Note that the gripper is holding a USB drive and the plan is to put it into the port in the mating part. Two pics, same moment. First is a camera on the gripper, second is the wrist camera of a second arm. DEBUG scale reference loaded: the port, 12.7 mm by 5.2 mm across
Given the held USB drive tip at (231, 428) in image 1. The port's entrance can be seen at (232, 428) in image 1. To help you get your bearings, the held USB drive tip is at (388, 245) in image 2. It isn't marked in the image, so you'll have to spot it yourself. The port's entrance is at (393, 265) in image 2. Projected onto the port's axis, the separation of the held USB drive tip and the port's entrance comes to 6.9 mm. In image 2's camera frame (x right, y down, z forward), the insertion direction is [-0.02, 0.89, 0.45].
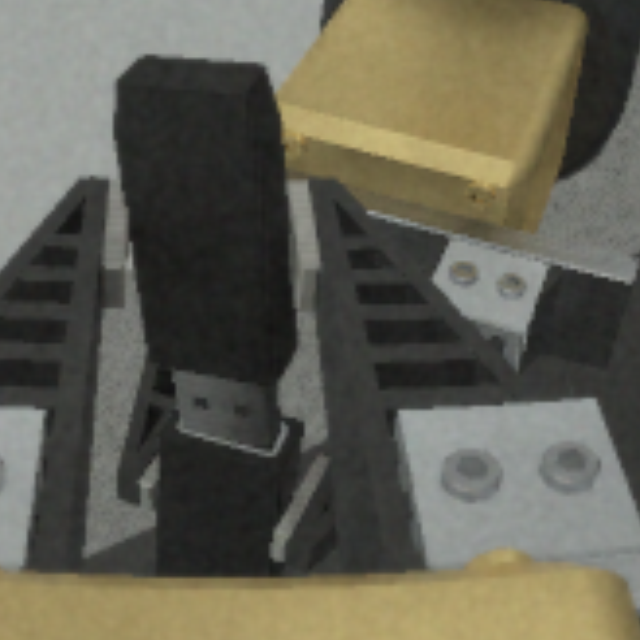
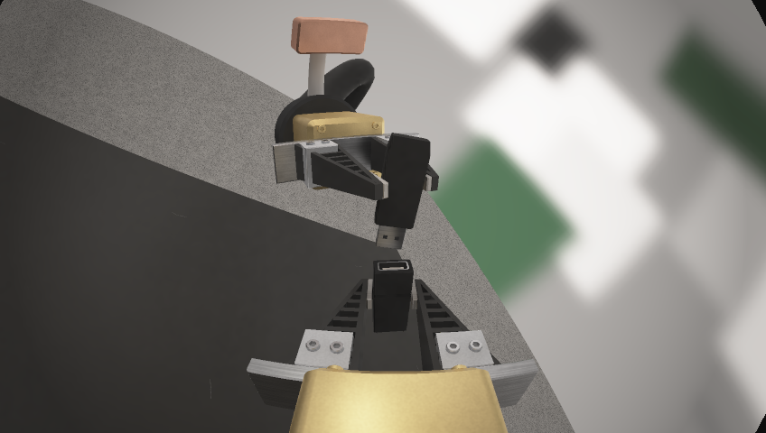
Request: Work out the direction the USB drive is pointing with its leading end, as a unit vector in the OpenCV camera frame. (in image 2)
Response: [-0.16, 0.88, 0.45]

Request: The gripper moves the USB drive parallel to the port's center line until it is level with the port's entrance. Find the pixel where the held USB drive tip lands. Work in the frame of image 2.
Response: (387, 257)

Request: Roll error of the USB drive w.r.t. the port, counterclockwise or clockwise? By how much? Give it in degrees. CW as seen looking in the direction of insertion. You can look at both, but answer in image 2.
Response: 2.7° clockwise

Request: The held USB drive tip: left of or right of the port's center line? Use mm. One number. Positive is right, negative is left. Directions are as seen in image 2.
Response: -2.6

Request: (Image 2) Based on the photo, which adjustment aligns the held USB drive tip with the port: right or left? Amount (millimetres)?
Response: 2.6 mm right

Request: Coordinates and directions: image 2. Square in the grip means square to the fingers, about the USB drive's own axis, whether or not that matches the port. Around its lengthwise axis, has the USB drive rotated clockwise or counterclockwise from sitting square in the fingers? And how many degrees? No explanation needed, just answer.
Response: 24.2° clockwise

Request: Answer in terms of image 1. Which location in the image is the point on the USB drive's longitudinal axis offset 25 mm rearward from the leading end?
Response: (213, 270)

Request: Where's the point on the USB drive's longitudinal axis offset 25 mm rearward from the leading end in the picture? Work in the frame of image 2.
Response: (399, 195)

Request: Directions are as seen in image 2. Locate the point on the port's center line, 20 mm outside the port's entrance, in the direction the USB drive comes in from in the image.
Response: (395, 227)

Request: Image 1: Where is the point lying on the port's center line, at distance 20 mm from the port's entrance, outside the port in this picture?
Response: (241, 318)

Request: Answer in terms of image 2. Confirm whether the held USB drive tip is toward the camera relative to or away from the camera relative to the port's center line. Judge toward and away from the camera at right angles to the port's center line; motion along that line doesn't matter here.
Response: away

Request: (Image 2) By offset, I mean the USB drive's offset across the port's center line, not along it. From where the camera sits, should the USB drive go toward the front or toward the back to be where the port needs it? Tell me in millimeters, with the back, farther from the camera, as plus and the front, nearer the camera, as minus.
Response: -6.1 mm

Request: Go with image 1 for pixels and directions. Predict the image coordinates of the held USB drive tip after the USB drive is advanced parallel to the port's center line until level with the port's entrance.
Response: (228, 463)

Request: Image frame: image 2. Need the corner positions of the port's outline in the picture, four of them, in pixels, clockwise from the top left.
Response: (378, 263), (405, 261), (407, 268), (379, 269)

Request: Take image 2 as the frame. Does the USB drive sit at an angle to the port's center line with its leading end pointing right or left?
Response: left

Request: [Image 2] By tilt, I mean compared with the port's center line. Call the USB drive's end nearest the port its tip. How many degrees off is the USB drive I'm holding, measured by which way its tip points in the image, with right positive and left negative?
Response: -8.3°

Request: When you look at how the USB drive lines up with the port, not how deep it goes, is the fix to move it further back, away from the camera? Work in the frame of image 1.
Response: Yes

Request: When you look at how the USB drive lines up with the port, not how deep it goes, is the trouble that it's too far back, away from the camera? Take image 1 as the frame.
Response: No
